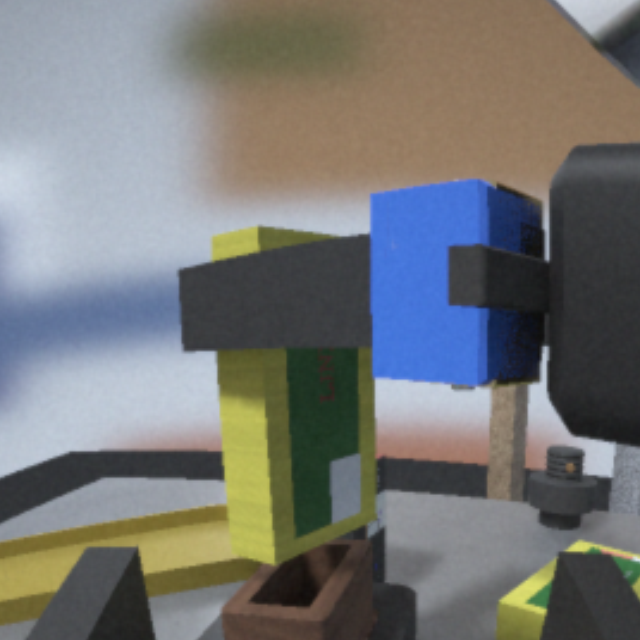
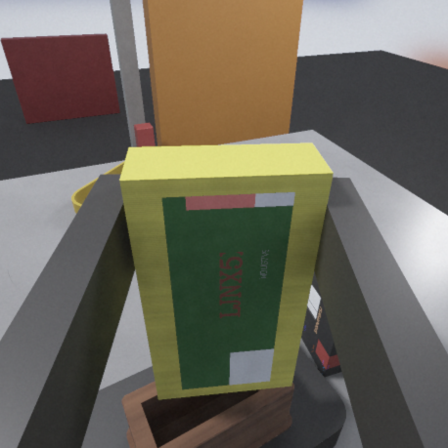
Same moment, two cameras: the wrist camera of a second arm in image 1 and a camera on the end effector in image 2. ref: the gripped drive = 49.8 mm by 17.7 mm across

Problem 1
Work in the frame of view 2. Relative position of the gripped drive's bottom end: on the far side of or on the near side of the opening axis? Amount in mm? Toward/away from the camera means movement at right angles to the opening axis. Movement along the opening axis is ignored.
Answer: Far side, 3.0 mm
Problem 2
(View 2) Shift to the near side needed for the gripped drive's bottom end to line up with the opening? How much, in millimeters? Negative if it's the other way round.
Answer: +3.0
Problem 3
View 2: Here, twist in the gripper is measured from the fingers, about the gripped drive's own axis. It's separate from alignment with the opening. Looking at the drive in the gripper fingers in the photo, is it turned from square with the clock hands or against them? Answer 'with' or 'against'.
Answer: against
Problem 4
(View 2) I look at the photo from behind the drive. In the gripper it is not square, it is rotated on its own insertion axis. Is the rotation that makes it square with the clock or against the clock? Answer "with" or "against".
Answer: with
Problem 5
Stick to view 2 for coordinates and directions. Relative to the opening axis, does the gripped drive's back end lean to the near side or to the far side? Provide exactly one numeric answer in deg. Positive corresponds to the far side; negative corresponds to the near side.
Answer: 0
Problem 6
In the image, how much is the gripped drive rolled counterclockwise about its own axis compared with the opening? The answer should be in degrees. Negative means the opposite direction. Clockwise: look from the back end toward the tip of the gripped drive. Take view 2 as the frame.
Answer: -23
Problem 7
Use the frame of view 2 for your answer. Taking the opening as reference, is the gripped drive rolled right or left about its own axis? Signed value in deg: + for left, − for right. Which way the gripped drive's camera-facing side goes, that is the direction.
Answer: +23
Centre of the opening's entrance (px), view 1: (304, 571)
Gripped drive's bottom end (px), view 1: (308, 535)
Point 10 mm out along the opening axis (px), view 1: (302, 540)
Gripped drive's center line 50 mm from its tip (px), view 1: (301, 375)
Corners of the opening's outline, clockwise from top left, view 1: (300, 542), (352, 545), (309, 608), (246, 602)
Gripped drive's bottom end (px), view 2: (224, 371)
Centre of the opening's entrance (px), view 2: (210, 392)
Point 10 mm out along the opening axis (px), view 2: (209, 378)
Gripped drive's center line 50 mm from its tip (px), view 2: (225, 279)
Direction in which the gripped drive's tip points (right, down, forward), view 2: [-0.03, 0.82, 0.57]
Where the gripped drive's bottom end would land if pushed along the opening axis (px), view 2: (224, 384)
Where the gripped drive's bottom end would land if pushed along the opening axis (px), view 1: (310, 563)
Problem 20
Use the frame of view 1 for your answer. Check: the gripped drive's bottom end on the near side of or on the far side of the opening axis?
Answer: Far side
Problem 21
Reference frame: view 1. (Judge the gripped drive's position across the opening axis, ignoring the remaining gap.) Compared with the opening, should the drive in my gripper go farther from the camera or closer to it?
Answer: It should go closer to the camera.
